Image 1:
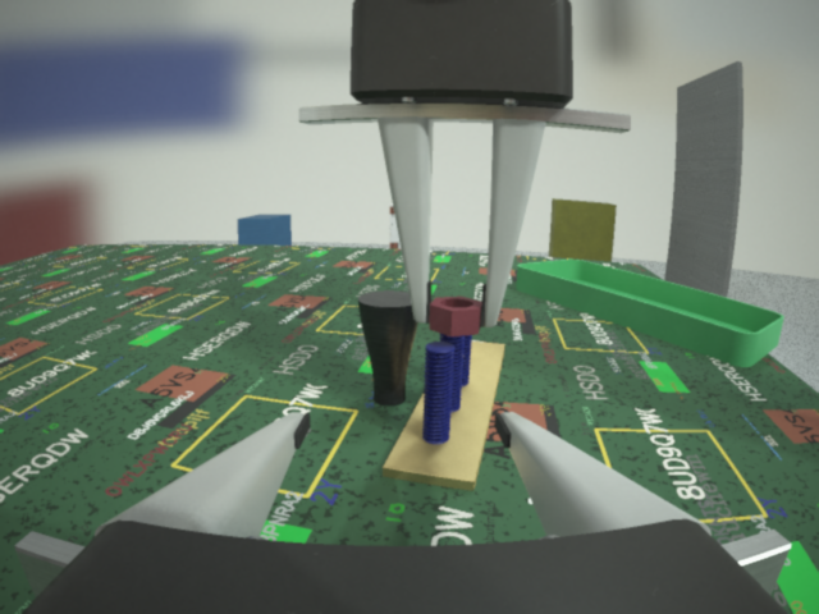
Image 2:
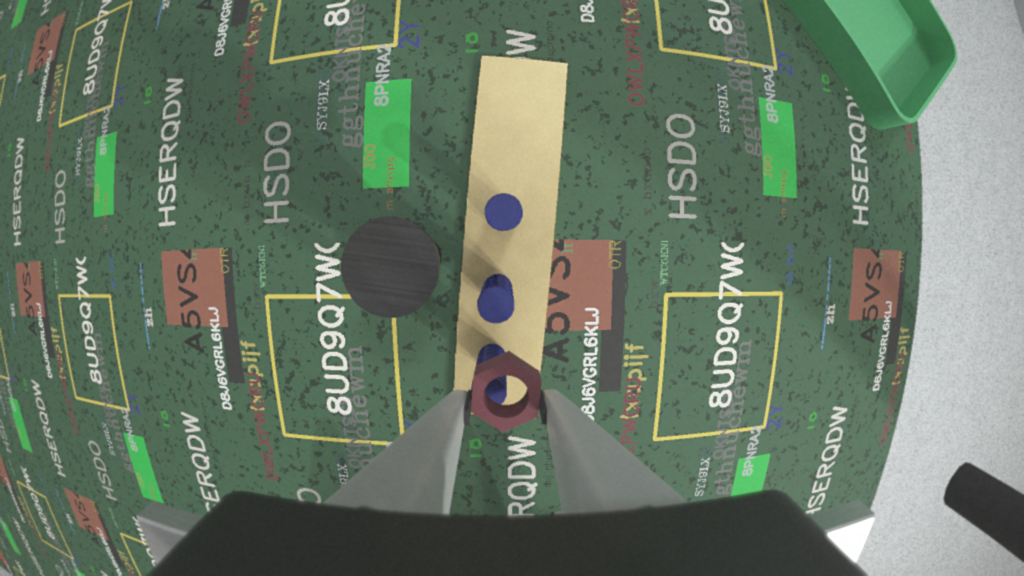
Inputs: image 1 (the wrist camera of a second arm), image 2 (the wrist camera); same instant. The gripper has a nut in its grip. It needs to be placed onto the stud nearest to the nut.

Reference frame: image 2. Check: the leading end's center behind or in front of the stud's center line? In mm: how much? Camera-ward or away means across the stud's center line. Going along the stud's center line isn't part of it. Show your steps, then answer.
Image 2: leading end at (505, 385), stud at (488, 392)
Image 1: leading end at (455, 327), stud at (440, 346)
Let g be the gap along the axis, d the offset away from image 2's camera, and s the offset to the right in image 2
s ≈ 5.2 mm
In image 2 it looks -2.9 mm out along the axis: 0.36 g + 0.93 d - 0.05 s = -2.9
In image 1 it looks 7.4 mm out along the axis: 0.93 g - 0.35 d - 0.05 s = 7.4
Solving: g = 6.3 mm, d = -5.3 mm
Answer: In front, 5.3 mm
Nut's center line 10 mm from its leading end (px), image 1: (457, 303)
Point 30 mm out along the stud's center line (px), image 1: (442, 270)
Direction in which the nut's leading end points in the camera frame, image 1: [-0.02, 0.96, 0.28]
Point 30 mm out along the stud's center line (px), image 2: (484, 433)
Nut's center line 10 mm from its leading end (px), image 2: (506, 396)
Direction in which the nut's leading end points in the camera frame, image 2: [-0.02, -0.13, 0.99]
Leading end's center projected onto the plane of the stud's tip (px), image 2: (505, 378)
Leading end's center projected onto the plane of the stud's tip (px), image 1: (455, 342)
